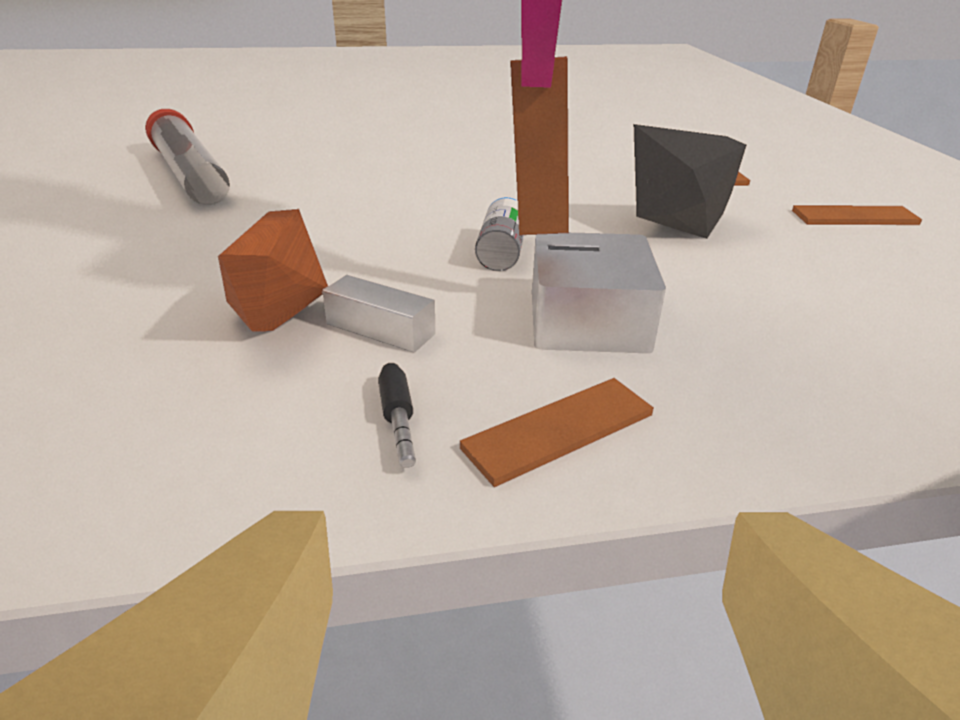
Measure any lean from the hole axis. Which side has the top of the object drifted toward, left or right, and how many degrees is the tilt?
Left, 5.7°
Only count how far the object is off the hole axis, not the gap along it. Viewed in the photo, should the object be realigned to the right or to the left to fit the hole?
Right
